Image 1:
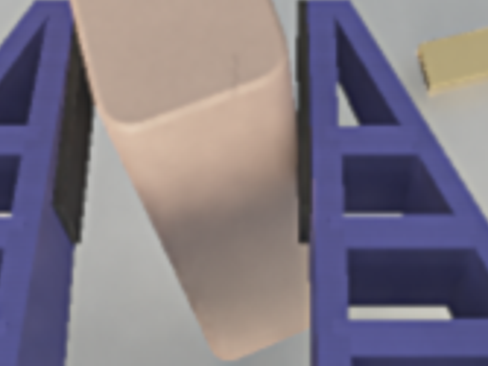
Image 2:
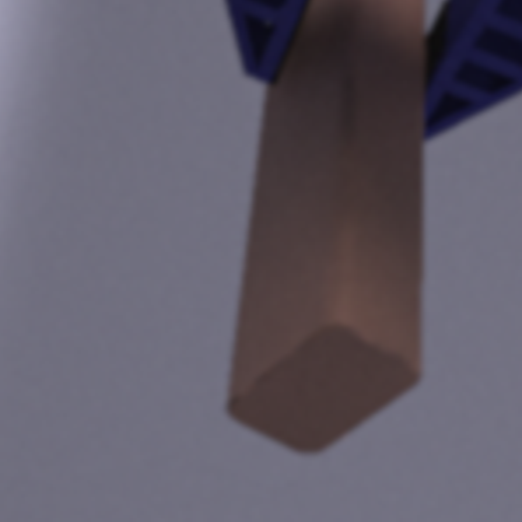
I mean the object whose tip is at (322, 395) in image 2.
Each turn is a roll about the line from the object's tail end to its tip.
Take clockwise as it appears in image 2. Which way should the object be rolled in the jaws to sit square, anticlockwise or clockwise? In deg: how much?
Anticlockwise, 19°

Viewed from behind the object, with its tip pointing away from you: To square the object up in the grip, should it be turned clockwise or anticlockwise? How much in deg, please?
Clockwise, 19°

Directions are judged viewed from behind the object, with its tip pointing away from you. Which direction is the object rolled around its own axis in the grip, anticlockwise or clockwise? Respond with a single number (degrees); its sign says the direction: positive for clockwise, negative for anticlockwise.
-19

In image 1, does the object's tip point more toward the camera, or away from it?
Away
